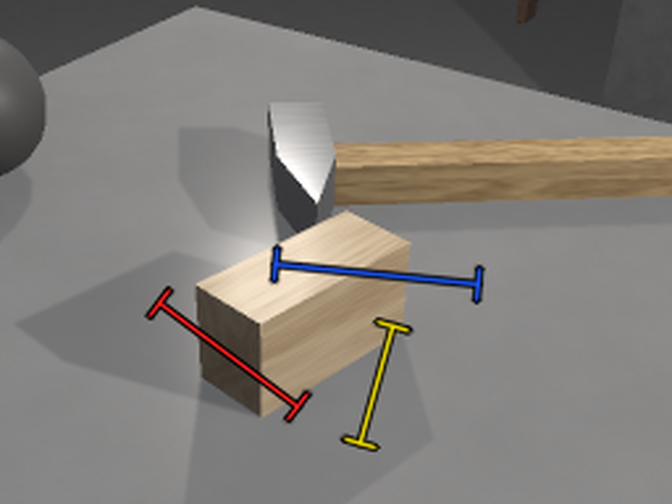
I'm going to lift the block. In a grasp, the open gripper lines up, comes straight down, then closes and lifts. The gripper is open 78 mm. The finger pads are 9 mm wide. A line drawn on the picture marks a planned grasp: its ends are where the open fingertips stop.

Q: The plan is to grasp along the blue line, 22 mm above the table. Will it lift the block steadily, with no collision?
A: No
